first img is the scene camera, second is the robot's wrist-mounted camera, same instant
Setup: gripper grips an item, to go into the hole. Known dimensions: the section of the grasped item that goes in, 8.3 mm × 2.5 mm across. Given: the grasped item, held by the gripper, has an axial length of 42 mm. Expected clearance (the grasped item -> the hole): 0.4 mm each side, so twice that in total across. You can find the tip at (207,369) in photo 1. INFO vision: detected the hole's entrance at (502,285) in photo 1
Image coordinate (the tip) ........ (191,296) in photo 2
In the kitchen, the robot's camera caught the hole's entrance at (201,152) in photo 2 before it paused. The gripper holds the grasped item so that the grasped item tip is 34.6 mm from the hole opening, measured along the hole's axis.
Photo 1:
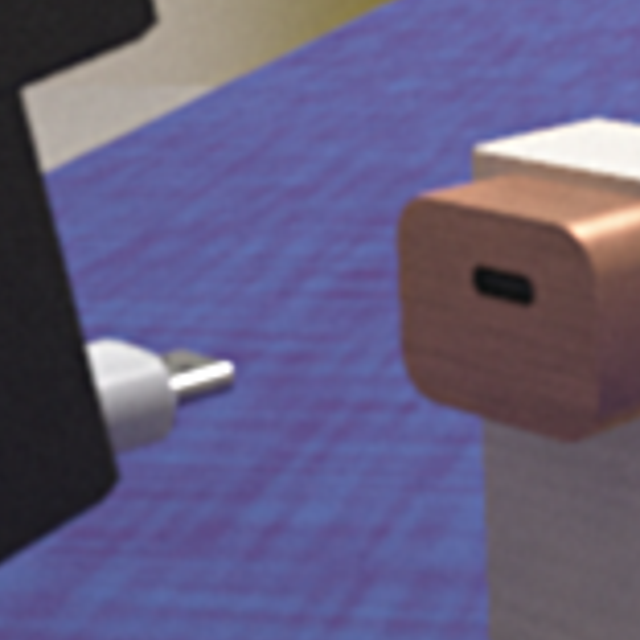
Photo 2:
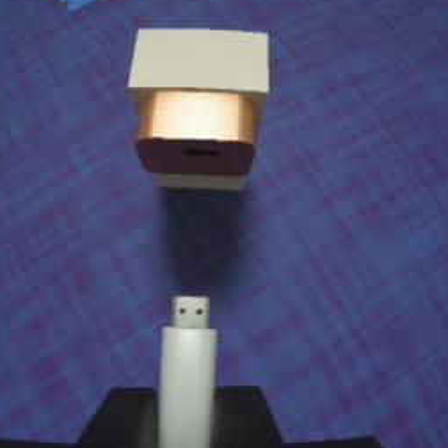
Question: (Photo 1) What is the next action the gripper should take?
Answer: It's lined up and straight, so slide it straight in.

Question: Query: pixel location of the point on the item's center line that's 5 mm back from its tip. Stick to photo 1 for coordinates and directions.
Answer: (157,384)

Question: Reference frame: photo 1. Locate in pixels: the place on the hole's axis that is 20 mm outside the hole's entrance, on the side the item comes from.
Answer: (342,332)

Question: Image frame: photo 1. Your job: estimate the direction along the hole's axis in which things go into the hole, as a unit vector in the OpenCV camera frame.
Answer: [0.68, -0.14, 0.72]

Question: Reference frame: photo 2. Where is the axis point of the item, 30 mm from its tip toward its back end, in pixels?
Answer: (185,431)

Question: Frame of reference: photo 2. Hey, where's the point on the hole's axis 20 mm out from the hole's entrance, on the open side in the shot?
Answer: (196,232)

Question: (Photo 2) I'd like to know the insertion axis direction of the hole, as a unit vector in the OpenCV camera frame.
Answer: [0.05, -1.00, 0.05]

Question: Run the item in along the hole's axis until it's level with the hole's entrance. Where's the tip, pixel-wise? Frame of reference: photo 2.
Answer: (200,152)

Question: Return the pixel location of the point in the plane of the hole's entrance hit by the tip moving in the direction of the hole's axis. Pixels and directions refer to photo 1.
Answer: (500,285)
